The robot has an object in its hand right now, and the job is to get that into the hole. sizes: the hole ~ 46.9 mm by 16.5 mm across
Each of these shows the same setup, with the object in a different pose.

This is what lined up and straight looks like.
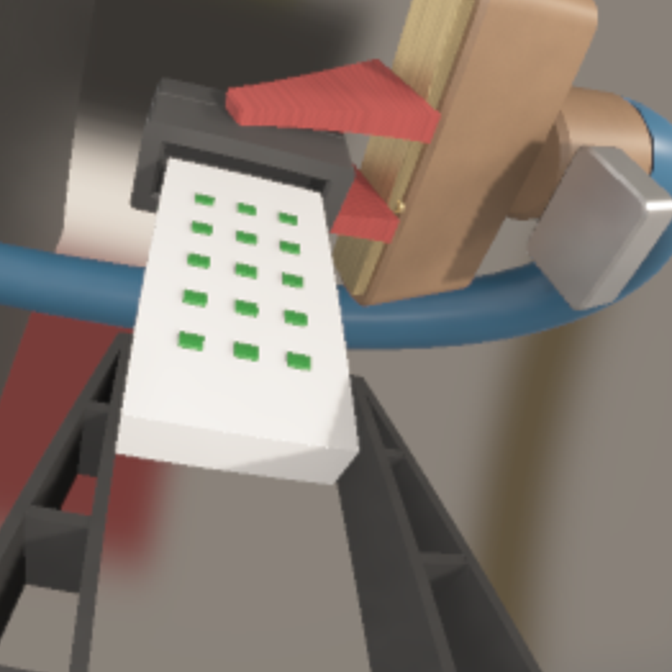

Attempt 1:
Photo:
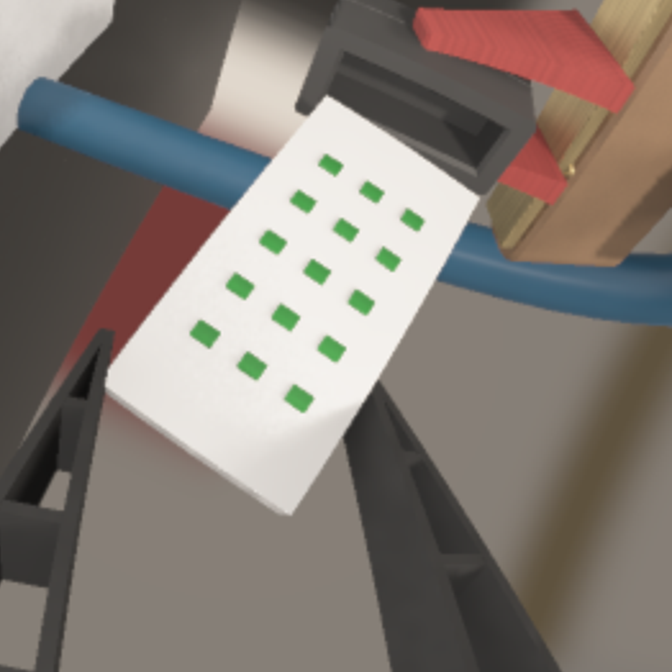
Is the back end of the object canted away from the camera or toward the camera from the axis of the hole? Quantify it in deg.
10 degrees away
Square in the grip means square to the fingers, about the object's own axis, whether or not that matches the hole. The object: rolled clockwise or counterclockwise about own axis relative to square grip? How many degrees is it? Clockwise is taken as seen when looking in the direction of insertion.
7 degrees counterclockwise
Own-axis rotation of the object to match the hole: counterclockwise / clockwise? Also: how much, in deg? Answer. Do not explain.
0 degrees
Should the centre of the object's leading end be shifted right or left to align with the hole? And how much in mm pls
2.9 mm right
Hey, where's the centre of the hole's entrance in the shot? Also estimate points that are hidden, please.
[414, 115]
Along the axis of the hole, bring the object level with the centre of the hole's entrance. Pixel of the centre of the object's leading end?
[402, 117]
